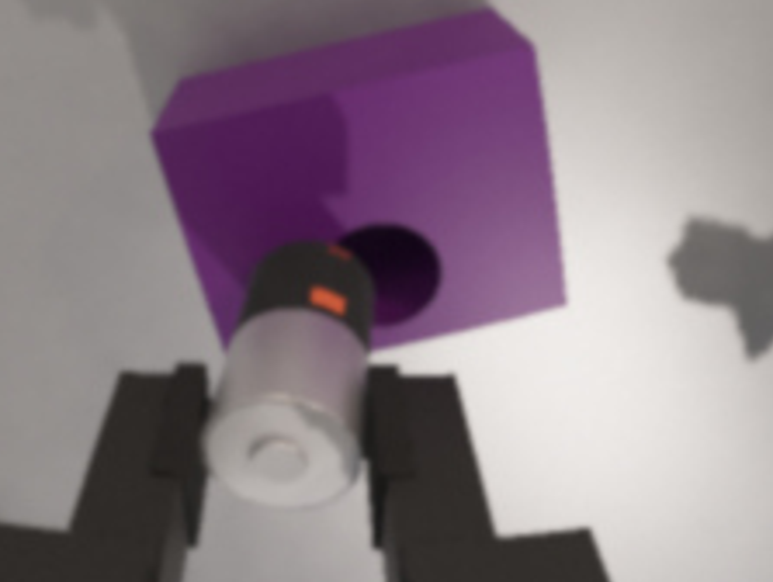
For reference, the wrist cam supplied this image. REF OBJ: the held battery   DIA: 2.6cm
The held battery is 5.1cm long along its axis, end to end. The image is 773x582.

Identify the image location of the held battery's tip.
(311, 292)
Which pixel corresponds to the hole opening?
(381, 277)
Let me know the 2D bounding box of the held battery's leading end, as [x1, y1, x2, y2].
[250, 239, 373, 342]
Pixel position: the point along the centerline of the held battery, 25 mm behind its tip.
(298, 365)
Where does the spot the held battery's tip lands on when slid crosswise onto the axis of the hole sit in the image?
(382, 287)
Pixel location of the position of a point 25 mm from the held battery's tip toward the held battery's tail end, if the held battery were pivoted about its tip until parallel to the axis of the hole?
(311, 363)
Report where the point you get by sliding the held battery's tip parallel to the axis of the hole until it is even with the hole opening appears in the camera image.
(311, 283)
